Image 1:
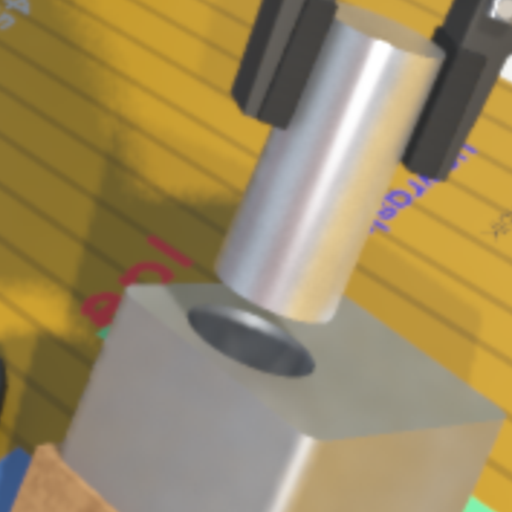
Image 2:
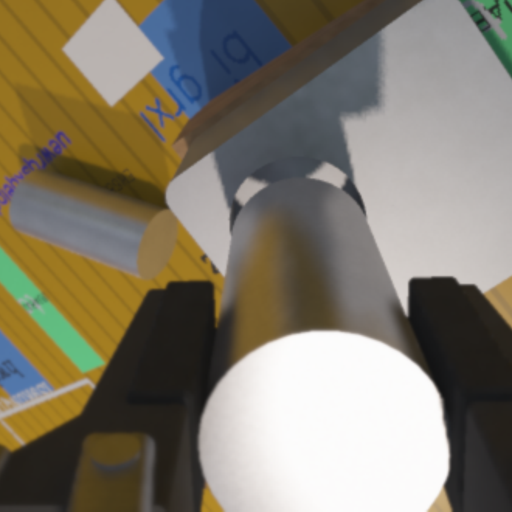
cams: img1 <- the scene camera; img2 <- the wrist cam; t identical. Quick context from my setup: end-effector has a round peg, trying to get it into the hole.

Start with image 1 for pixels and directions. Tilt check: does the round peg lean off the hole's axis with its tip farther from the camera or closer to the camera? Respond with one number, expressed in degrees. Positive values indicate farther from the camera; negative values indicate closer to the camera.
-1

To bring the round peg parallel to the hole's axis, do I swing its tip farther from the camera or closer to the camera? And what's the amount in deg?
1° farther

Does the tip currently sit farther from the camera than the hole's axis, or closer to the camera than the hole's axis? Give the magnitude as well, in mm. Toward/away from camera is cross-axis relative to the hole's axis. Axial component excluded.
0.1 mm farther

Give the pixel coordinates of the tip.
(273, 289)

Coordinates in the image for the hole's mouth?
(251, 340)

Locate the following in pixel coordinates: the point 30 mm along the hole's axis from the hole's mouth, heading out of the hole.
(299, 223)

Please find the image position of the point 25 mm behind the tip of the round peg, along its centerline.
(315, 190)

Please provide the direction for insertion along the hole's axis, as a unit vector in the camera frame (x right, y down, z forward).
[-0.36, 0.92, 0.15]

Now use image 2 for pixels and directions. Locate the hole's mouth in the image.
(297, 223)

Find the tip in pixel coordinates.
(300, 244)

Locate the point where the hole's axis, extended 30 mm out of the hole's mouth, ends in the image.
(302, 278)

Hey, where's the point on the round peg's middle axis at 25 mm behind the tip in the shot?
(306, 296)

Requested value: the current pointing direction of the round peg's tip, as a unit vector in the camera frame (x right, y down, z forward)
[0.03, -0.21, 0.98]

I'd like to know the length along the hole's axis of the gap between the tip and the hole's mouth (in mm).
13.2

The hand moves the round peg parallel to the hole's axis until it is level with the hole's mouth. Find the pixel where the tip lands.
(298, 223)

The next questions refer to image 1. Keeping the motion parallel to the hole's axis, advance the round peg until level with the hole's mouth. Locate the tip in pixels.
(252, 340)
